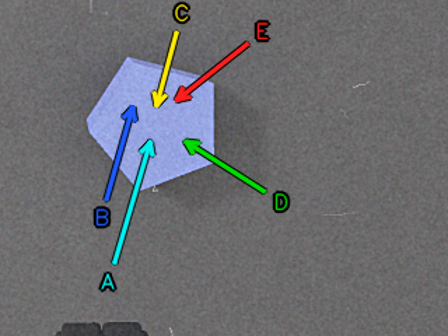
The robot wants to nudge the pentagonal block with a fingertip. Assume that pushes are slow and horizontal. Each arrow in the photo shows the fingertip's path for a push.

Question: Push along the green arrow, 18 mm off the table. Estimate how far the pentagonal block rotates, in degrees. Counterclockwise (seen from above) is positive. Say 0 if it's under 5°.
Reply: 0
